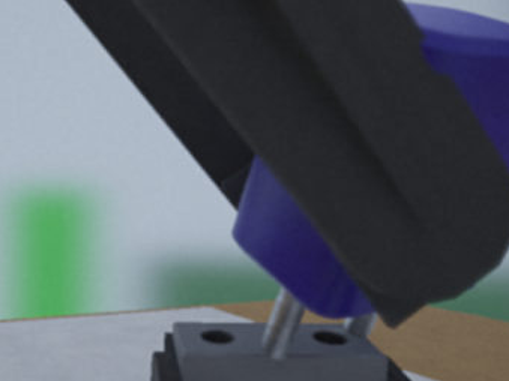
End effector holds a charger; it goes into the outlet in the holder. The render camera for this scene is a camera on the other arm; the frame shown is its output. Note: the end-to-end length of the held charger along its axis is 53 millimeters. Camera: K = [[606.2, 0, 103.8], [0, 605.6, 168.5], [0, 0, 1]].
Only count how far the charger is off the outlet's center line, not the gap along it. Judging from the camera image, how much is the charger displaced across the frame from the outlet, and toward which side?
6.8 mm toward the right
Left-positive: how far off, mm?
-6.8 mm
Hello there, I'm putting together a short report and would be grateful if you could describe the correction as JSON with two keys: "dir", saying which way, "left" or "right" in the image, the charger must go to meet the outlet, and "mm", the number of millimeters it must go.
{"dir": "left", "mm": 6.8}
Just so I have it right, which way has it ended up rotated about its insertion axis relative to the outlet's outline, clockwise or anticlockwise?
Anticlockwise
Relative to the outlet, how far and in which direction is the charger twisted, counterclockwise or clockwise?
It's twisted 28.1° counterclockwise.
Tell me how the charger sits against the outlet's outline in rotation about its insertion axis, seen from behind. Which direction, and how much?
Counterclockwise, 28.1 degrees
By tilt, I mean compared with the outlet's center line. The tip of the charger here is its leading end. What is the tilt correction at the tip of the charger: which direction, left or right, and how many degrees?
Right, 14.7°
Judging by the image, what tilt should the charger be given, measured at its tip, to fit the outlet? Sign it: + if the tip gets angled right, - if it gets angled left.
14.7°
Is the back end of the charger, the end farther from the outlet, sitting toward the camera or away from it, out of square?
Toward the camera
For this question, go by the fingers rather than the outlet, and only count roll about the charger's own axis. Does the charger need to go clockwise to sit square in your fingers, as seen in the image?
Yes
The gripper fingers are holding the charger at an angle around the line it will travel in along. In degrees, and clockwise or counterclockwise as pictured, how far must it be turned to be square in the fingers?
29.1 degrees, clockwise
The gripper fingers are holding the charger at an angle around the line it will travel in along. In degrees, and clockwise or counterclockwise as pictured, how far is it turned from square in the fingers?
29.1 degrees, counterclockwise
